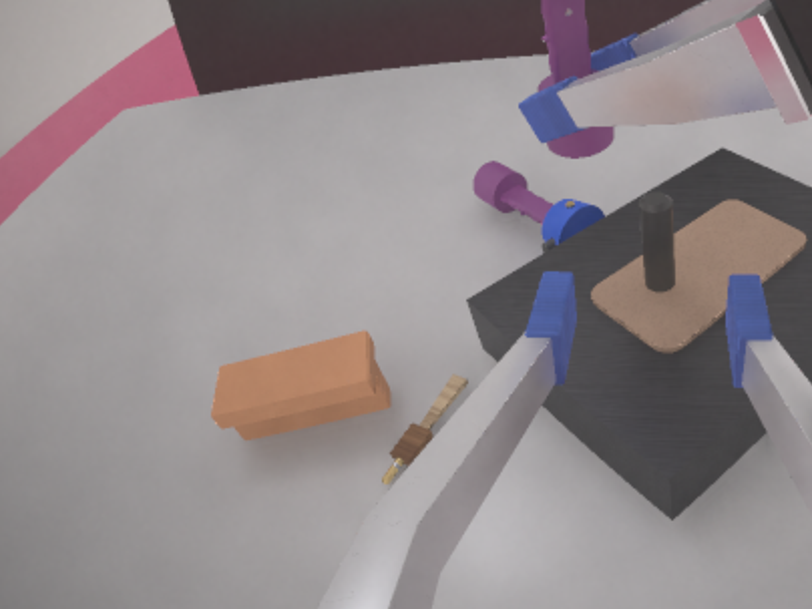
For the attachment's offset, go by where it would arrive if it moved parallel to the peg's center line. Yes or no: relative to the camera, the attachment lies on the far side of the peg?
Yes
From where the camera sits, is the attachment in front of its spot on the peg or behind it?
behind
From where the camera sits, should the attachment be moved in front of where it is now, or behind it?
in front
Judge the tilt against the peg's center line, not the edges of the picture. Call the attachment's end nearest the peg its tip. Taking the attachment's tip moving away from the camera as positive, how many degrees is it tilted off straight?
6°
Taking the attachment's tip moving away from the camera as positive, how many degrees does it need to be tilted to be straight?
-6°
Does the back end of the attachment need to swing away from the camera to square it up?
Yes
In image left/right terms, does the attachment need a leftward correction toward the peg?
No
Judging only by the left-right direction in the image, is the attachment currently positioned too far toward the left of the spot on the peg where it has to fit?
Yes
